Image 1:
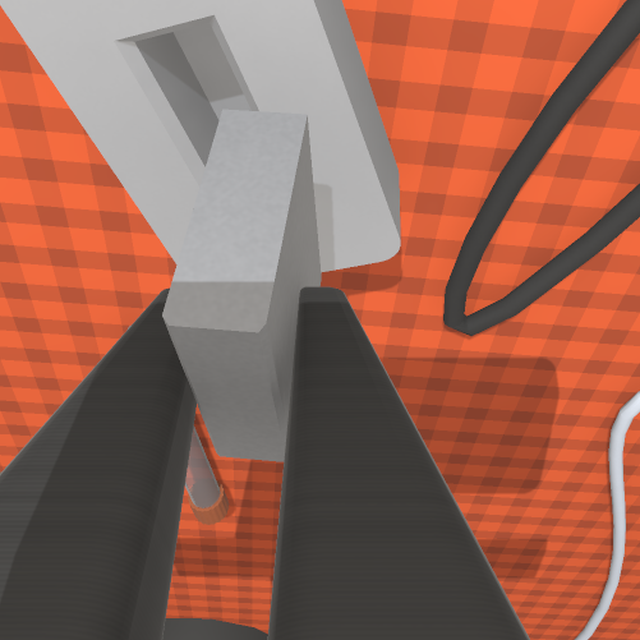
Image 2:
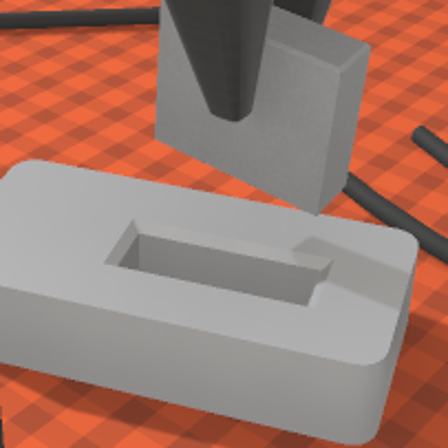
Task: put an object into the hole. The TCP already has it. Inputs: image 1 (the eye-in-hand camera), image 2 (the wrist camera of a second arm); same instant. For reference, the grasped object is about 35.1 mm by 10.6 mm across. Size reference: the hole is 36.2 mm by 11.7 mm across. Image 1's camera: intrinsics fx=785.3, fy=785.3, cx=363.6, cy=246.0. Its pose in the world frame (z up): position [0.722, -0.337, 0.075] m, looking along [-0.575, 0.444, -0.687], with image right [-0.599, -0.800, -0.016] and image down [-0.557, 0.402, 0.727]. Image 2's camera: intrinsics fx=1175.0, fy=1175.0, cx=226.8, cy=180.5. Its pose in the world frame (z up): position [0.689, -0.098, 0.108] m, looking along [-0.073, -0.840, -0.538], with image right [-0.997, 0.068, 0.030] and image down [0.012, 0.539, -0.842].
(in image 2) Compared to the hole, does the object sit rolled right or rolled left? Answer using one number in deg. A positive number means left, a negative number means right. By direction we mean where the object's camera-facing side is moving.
16
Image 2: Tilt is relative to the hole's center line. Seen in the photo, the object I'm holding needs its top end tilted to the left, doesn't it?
Yes
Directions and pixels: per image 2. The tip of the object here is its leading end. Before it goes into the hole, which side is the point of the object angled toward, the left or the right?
It's angled toward the left.
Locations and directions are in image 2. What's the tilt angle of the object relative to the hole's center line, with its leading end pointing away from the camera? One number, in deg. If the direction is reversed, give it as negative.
7
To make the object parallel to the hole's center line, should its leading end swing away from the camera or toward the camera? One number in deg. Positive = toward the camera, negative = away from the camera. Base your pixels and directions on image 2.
7
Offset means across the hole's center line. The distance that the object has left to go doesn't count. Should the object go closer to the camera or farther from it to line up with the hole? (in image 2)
Closer
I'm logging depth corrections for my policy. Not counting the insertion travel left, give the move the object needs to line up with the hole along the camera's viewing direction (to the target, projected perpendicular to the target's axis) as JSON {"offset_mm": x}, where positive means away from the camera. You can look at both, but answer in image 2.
{"offset_mm": -9.5}
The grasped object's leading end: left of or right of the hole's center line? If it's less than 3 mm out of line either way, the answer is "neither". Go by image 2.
right
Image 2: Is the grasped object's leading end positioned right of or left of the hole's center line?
right
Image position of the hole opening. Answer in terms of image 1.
[221, 137]
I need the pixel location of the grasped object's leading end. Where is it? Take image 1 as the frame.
[278, 200]
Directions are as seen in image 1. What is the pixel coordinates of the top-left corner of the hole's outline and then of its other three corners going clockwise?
[131, 48], [207, 29], [295, 211], [231, 223]
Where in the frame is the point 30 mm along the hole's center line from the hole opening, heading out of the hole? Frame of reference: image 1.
[188, 283]
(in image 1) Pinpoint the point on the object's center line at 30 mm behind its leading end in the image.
[238, 391]
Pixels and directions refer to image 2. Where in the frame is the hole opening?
[219, 261]
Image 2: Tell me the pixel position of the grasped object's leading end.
[248, 165]
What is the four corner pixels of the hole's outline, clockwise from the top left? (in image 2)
[138, 225], [322, 262], [307, 300], [116, 259]
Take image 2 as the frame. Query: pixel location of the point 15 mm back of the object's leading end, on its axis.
[255, 99]
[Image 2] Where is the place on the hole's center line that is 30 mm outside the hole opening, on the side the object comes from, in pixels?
[224, 119]
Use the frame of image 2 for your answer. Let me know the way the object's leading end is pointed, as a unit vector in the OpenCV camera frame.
[-0.08, 0.77, 0.64]
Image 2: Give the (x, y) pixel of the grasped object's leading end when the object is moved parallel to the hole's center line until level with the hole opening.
[245, 232]
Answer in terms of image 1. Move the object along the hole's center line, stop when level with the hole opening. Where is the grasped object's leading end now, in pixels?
[287, 132]
